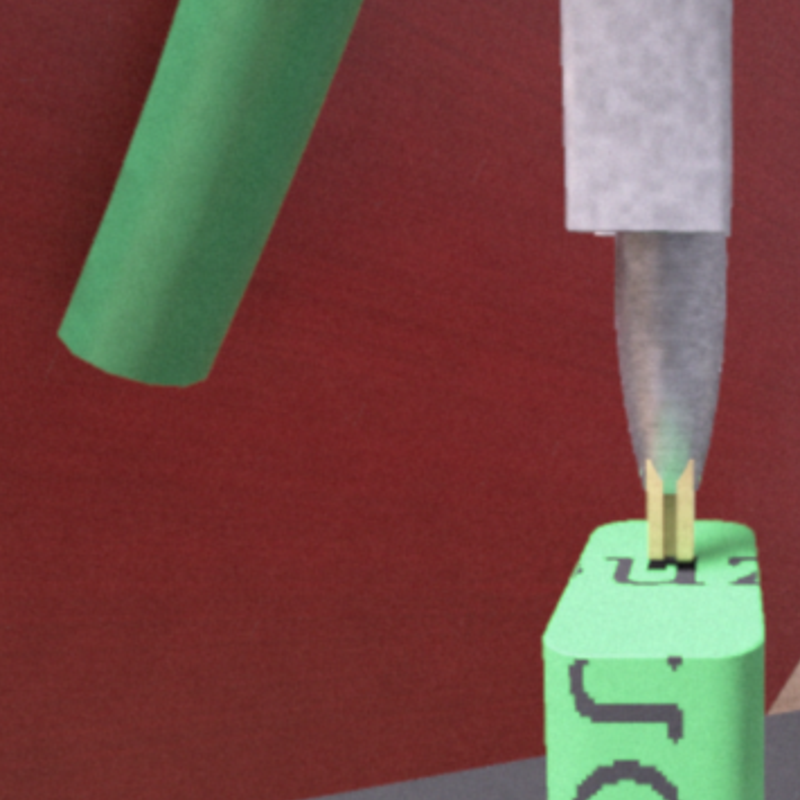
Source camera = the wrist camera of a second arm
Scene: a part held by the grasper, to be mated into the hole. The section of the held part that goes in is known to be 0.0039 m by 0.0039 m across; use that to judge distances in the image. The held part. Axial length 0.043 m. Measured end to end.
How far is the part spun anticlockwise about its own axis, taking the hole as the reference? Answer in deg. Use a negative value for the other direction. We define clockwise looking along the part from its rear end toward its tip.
0.0

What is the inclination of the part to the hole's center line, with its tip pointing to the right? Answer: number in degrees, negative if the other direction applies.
-0.3

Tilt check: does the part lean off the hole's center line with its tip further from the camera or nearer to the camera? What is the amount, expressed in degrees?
further, 0.1°

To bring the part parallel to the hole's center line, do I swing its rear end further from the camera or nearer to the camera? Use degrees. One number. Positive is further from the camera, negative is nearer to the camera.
0.1
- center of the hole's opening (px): (672,563)
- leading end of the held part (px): (671,552)
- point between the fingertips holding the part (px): (659,233)
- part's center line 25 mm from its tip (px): (670,274)
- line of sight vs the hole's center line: 72.0°
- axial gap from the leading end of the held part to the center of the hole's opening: 1 mm
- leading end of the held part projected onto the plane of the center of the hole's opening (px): (671,563)
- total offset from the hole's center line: 0 mm
